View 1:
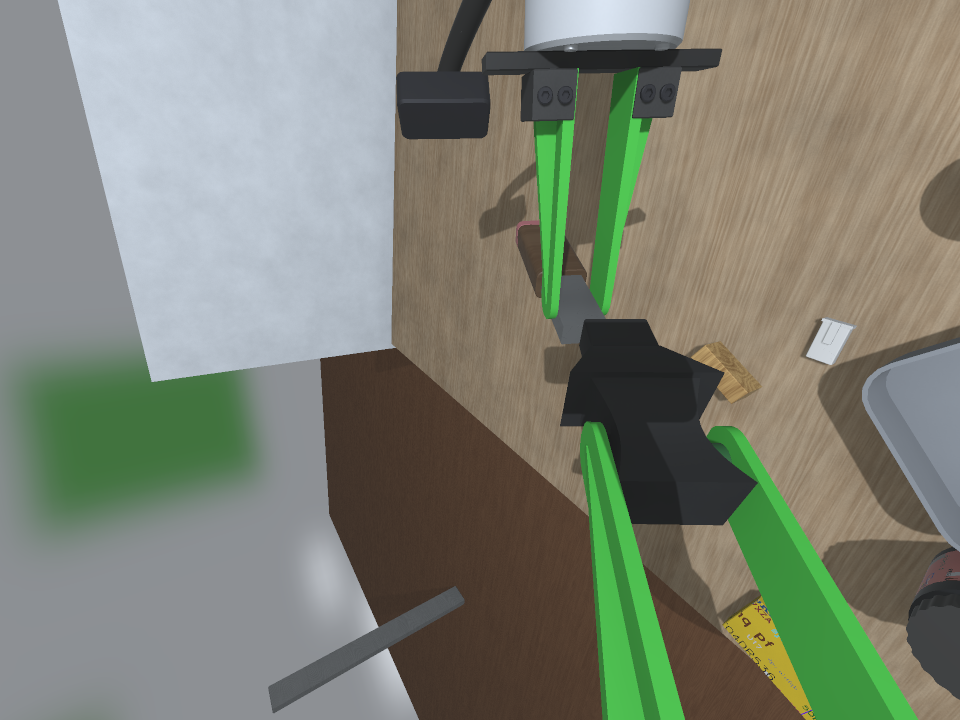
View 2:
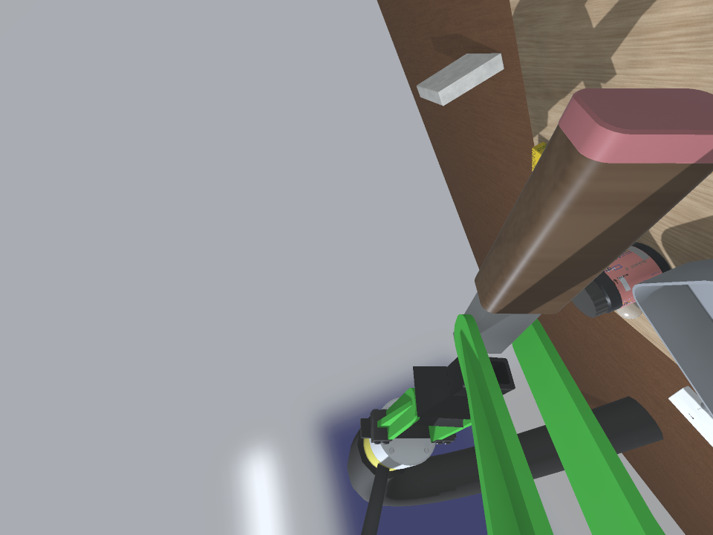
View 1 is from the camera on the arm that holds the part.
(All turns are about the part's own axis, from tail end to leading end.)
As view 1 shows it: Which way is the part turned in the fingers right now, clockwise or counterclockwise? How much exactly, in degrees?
Counterclockwise, 2°
